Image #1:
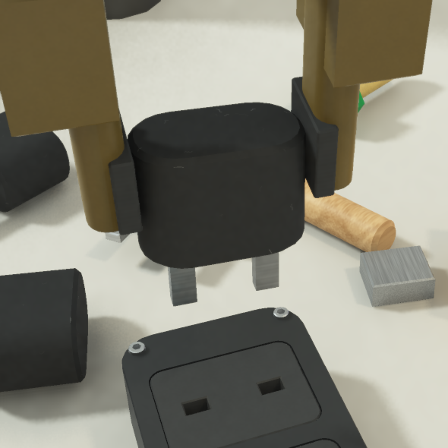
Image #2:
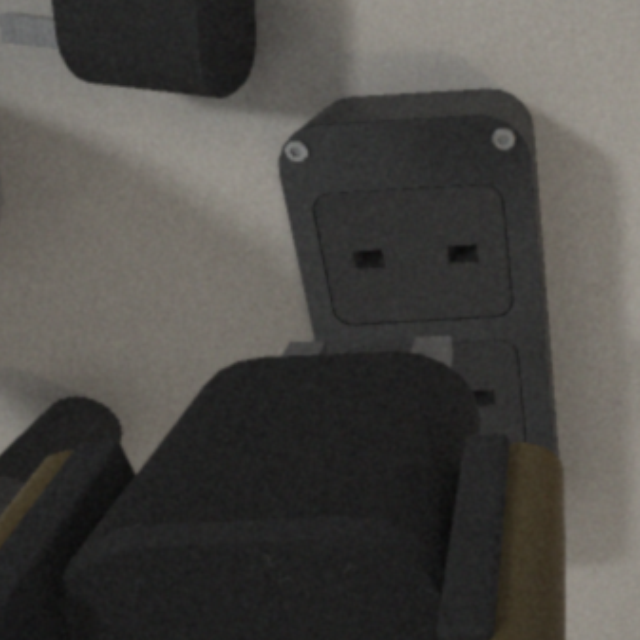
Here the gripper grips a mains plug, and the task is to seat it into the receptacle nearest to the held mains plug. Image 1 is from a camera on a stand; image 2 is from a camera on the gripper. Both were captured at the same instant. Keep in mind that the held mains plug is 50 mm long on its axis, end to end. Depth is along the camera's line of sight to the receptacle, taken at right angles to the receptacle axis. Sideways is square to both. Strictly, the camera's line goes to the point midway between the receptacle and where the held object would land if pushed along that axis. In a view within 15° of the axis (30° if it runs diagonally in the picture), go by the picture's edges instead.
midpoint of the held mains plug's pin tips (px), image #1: (225, 293)
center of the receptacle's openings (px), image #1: (234, 395)
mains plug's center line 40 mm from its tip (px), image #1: (219, 164)
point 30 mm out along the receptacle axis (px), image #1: (228, 317)
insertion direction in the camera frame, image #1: [-0.04, 0.81, 0.59]
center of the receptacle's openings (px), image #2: (415, 257)
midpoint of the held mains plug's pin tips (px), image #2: (372, 347)
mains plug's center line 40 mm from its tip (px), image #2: (291, 544)
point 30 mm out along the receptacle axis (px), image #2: (383, 334)
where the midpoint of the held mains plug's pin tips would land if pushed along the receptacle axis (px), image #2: (414, 249)
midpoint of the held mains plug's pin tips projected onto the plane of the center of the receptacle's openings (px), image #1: (232, 390)
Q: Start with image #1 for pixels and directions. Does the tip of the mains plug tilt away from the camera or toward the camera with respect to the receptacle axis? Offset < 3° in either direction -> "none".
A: none
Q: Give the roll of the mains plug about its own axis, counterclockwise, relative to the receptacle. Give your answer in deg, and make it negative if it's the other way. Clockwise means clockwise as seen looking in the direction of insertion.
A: -2.2
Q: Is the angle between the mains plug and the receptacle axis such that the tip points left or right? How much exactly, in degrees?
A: left, 1.1°
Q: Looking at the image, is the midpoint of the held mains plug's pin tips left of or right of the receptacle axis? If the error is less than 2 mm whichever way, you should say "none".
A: none
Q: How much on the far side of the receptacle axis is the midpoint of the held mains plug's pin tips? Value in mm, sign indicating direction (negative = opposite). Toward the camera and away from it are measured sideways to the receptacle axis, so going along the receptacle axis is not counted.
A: 2.1
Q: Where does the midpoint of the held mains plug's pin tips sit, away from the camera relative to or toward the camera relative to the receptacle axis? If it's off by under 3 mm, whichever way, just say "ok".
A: ok
